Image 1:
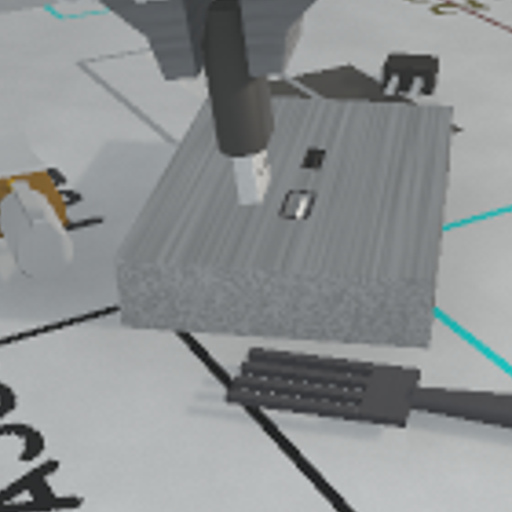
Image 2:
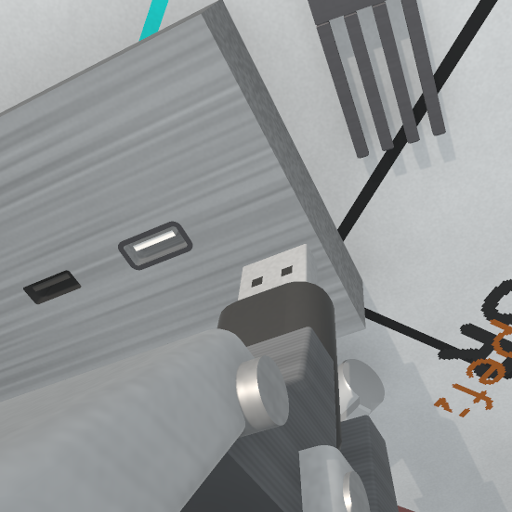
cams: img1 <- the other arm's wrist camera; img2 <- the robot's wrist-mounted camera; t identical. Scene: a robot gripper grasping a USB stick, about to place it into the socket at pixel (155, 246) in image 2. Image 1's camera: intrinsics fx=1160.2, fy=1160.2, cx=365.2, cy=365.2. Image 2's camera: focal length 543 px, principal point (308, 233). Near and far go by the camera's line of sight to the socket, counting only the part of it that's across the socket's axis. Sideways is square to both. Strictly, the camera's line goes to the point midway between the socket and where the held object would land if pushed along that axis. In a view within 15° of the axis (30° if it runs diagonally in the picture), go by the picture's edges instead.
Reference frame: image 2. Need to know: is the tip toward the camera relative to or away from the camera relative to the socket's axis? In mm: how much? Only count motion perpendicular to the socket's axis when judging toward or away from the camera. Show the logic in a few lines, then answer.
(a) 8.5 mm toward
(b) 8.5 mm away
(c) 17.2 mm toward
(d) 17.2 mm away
Image 2: tip at (279, 264), socket at (155, 246)
Image 1: tip at (255, 192), socket at (297, 204)
Let g be the gap along the axis, d the offset away from image 2's camera, and s the offset to the right in image 2
s ≈ 22.5 mm
In image 2 it looks -6.7 mm out along the axis: 0.59 g + 0.79 d - 0.13 s = -6.7
In image 1 it looks 2.8 mm out along the axis: 0.89 g + 0.37 d - 0.25 s = 2.8
Solving: g = 16.6 mm, d = -17.2 mm
Answer: c
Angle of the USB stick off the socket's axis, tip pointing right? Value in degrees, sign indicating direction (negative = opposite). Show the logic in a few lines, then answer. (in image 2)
Tip at (279, 264)
10 mm back along its center line: (277, 304)
If it were straight, that would be at (273, 300)
The difference has a component of 4.8 px right
At about 6.45 px/mm, that's 4.8 / 6.45 = 0.7 mm
Its back end leans asin(0.7 / 10) = 4° that way, so its tip points left
Answer: -4
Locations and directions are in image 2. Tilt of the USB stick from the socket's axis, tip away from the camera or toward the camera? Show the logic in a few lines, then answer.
Tip at (279, 264)
10 mm back along its center line: (277, 304)
If it were straight, that would be at (273, 300)
The difference has a component of 3.3 px away from the camera
At about 5.24 px/mm, that's 3.3 / 5.24 = 0.6 mm
Its back end leans asin(0.6 / 10) = 3° that way, so its tip points toward the camera
Answer: toward
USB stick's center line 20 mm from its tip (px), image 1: (241, 104)
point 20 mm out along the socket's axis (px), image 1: (296, 127)
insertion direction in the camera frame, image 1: [-0.01, 0.82, 0.57]
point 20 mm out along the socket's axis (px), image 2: (121, 307)
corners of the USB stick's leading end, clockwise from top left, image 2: (242, 266), (306, 242), (317, 261), (254, 284)
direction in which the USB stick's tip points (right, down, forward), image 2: [0.00, -0.58, 0.81]
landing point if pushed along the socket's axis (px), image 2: (287, 217)
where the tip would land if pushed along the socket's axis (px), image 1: (258, 259)
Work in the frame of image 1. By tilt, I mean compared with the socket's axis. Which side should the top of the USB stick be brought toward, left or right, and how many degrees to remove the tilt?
Right, 6°
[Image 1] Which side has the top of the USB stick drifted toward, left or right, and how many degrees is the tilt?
Left, 6°
